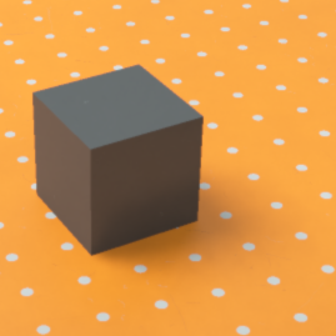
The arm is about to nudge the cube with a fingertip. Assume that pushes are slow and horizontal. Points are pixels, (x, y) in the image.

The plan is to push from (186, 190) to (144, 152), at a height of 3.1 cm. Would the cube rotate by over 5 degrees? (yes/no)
yes
